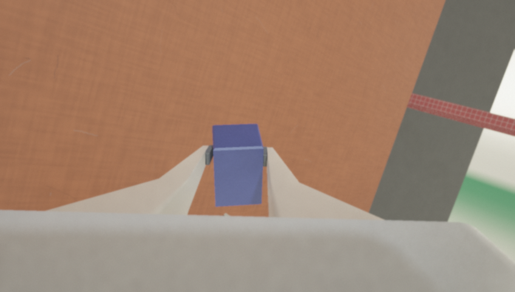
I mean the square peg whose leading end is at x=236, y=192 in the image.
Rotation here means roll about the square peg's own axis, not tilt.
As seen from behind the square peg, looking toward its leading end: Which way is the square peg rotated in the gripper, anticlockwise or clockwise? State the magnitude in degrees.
7 deg anticlockwise

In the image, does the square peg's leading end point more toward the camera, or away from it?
away
